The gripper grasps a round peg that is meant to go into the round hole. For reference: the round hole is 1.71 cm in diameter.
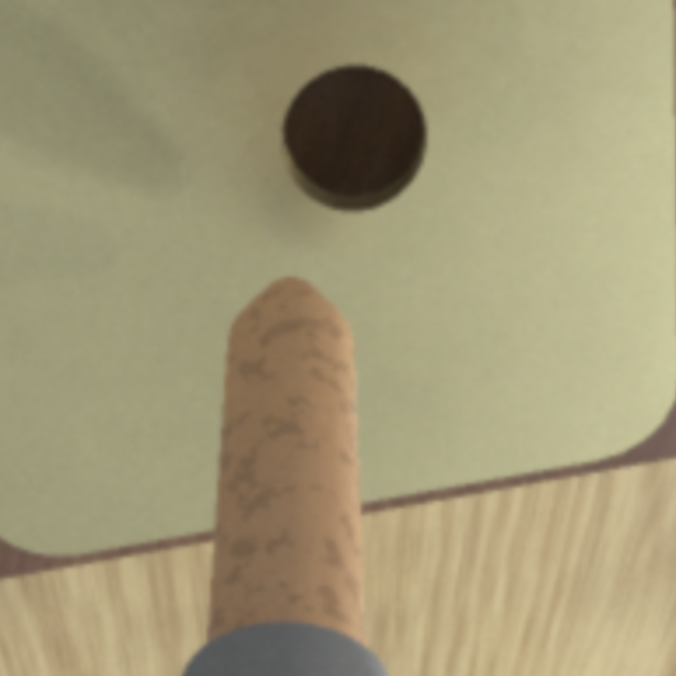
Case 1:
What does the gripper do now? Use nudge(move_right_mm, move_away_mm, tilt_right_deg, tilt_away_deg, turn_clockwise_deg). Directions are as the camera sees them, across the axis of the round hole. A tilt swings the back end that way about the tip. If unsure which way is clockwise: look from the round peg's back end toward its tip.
nudge(6.9, -13.9, -1, 0, 0)
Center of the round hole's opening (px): (354, 141)
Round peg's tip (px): (291, 304)
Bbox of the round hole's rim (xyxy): [281, 65, 427, 211]
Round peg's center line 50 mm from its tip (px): (286, 604)
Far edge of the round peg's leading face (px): (290, 331)
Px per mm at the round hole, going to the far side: 8.6
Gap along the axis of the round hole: 12 mm
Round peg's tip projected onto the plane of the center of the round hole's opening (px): (294, 251)
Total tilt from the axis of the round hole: 1°
